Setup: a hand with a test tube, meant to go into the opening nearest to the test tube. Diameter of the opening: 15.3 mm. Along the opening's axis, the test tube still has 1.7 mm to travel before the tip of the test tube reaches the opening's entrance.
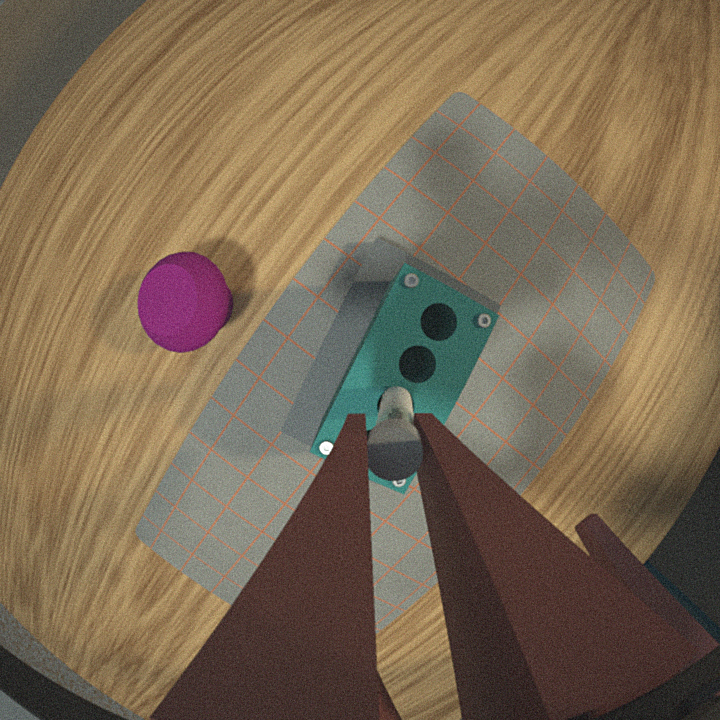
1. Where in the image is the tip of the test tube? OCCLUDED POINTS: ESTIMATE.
[396, 400]
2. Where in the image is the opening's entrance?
[395, 406]
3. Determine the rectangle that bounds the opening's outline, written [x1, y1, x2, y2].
[376, 387, 414, 424]
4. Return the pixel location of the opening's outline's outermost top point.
[396, 387]
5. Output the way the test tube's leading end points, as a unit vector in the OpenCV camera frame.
[0.11, -0.12, 0.99]
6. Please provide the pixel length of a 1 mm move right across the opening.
2.5
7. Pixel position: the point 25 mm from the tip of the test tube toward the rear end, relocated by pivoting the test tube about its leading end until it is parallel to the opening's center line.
[405, 416]
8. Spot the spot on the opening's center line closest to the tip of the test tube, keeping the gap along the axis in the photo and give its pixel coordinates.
[396, 407]
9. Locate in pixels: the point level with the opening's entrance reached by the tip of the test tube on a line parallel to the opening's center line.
[396, 399]
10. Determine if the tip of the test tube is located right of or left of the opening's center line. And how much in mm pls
0.1 mm right
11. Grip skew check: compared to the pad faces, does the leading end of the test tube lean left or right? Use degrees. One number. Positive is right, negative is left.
6
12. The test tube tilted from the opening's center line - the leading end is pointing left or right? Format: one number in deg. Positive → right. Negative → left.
7
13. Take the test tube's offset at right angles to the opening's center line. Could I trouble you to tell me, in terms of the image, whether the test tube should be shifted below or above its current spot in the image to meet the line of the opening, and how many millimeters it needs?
Below, 2.8 mm
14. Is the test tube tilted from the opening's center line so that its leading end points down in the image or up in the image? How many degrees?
1 degree up
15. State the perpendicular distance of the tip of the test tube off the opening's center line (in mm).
2.8
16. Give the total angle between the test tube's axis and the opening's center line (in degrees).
7
